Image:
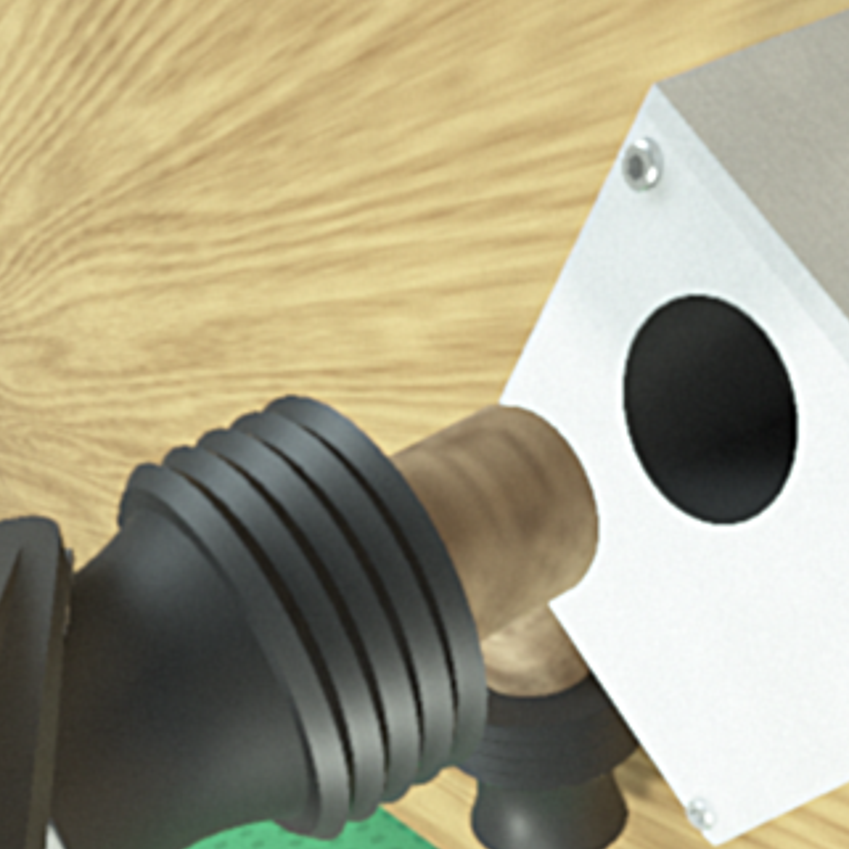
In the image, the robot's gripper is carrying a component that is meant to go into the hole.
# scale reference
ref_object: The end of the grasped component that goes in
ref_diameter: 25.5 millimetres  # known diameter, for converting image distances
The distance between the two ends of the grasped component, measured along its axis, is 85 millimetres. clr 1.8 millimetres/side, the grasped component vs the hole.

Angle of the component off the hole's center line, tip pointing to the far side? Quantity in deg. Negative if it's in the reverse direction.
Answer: 2
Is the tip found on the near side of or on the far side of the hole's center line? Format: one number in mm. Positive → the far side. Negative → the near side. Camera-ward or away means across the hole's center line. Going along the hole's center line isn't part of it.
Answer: 2.7
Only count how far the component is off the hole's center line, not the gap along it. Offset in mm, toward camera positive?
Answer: -2.7 mm
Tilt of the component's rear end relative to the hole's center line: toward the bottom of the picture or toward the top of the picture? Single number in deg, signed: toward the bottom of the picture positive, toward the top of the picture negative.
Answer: 3
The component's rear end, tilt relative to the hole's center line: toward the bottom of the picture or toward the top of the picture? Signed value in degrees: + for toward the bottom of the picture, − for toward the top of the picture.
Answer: 3
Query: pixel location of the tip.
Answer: (530, 498)
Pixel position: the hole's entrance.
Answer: (702, 415)
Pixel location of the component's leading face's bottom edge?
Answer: (569, 585)
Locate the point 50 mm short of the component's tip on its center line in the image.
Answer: (193, 679)
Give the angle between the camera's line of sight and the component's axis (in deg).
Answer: 56°
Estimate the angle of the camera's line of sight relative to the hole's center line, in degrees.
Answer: 50°
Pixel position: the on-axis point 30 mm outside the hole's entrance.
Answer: (508, 504)
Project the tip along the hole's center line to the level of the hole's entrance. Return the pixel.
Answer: (689, 425)
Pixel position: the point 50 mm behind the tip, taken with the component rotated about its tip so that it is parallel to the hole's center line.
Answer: (180, 660)
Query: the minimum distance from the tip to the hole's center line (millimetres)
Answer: 2.7 mm
